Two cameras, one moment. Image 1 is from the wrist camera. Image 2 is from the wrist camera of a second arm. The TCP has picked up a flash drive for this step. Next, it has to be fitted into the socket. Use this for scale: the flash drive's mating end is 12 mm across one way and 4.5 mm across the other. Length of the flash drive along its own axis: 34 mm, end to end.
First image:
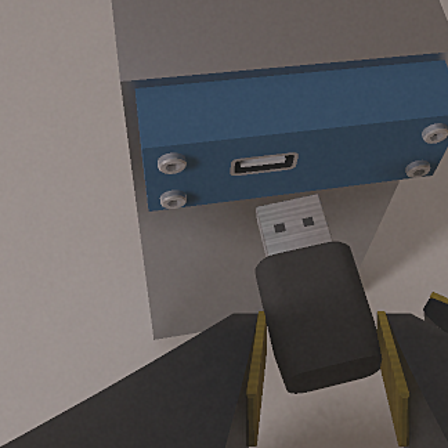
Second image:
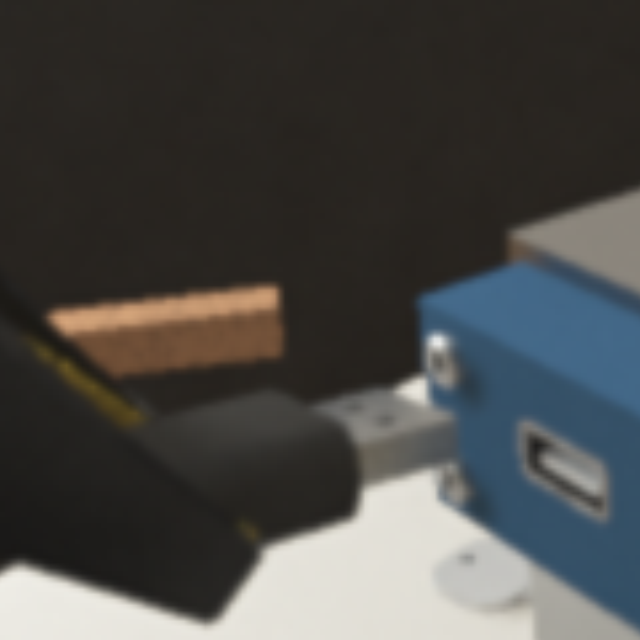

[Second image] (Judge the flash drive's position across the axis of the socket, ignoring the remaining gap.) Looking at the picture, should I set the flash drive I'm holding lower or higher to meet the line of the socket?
lower
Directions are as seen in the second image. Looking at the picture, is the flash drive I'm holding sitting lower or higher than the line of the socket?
higher
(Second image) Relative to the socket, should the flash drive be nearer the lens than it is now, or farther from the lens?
Farther
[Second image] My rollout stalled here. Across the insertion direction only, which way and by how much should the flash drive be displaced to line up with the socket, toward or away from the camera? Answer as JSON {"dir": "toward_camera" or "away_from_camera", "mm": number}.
{"dir": "away_from_camera", "mm": 7.0}
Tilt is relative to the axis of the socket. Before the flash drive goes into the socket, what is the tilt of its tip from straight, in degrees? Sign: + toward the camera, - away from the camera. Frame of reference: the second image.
-5°
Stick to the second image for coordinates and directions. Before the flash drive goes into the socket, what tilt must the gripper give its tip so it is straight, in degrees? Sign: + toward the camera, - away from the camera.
+5°
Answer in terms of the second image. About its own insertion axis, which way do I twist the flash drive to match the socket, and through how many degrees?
Clockwise, through 7 degrees.
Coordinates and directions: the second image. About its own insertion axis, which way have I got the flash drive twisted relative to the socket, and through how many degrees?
Counterclockwise, through 7 degrees.
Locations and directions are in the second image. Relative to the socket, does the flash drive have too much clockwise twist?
No.
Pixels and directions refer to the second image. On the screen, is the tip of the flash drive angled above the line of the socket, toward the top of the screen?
No
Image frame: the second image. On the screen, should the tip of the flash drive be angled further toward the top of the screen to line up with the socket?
Yes
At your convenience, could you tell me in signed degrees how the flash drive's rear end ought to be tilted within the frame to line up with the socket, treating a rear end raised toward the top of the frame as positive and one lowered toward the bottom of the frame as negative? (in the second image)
-5°
